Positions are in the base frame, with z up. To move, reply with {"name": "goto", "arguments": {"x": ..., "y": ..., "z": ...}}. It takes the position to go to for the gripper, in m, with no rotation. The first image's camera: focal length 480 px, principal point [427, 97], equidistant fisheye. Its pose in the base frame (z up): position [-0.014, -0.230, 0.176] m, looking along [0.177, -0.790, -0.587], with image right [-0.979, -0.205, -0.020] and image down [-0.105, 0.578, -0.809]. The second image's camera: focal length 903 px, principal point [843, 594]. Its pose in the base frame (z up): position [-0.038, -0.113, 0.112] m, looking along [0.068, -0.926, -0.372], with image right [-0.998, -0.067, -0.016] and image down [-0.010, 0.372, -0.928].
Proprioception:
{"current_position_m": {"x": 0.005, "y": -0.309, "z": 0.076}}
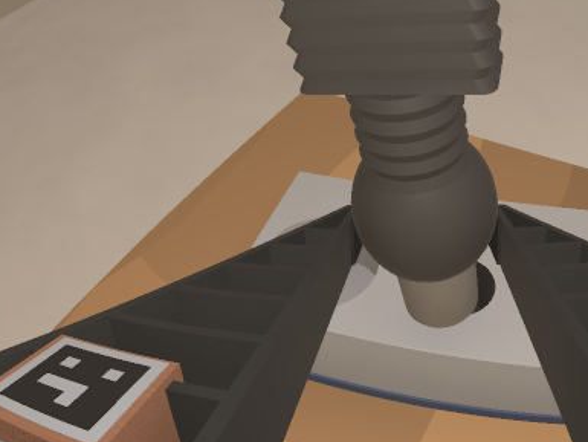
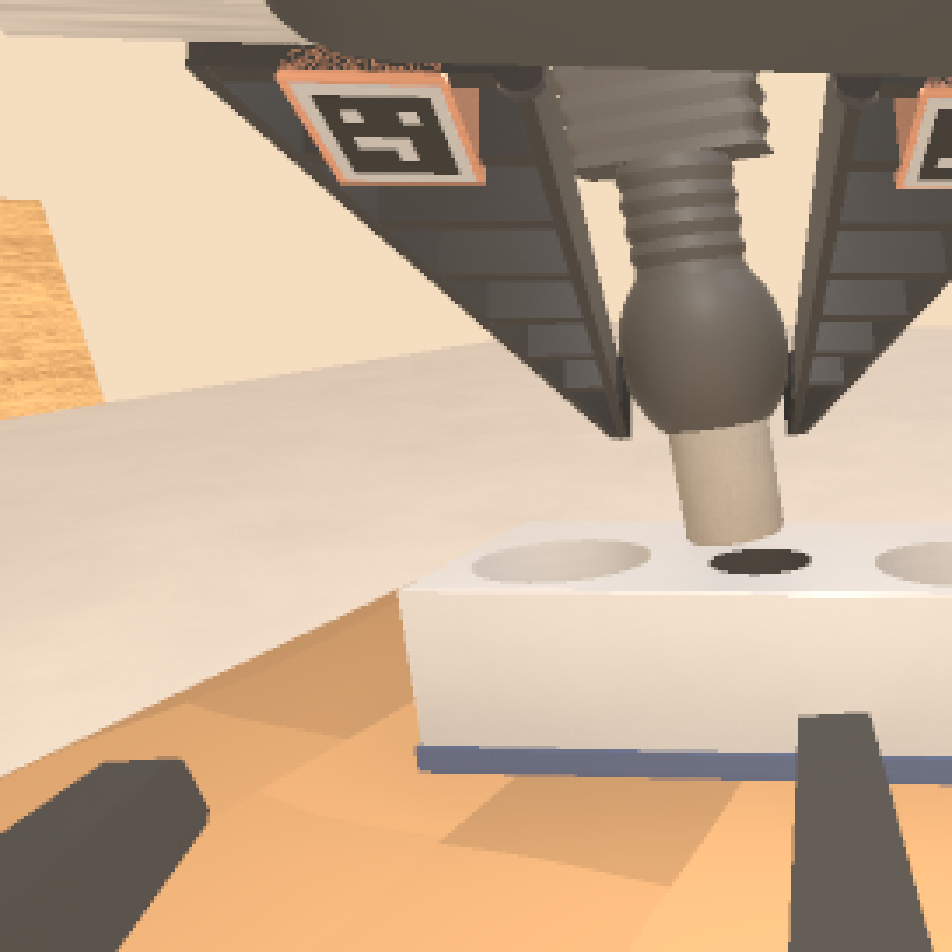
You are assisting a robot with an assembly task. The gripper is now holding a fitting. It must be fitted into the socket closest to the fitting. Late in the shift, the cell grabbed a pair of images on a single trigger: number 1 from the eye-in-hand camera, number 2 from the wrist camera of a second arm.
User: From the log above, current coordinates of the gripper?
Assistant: {"x": 0.005, "y": -0.309, "z": 0.076}

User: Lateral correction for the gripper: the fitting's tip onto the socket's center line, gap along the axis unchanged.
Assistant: {"name": "goto", "arguments": {"x": 0.002, "y": -0.322, "z": 0.075}}
